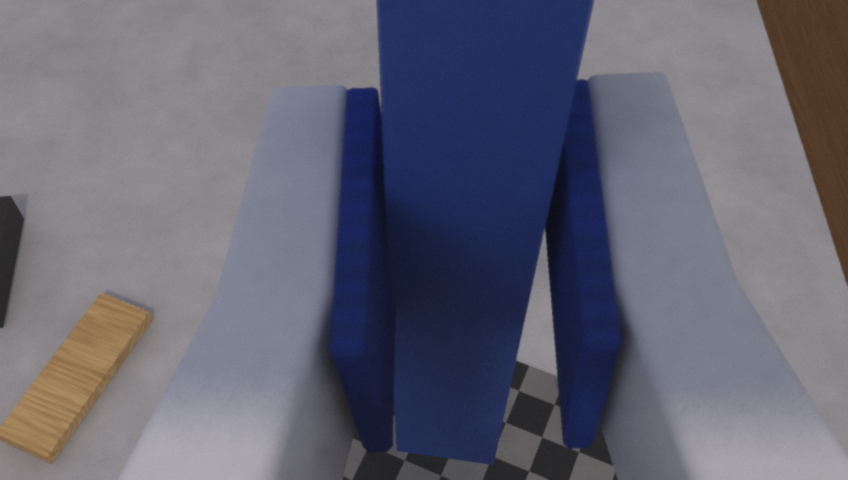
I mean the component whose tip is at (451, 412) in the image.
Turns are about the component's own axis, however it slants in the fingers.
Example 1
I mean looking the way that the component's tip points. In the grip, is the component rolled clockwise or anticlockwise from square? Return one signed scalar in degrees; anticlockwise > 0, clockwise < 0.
-8
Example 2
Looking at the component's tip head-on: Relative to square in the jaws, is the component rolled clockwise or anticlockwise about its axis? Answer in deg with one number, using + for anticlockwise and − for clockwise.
8
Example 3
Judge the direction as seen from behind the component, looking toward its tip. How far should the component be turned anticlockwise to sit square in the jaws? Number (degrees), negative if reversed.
8
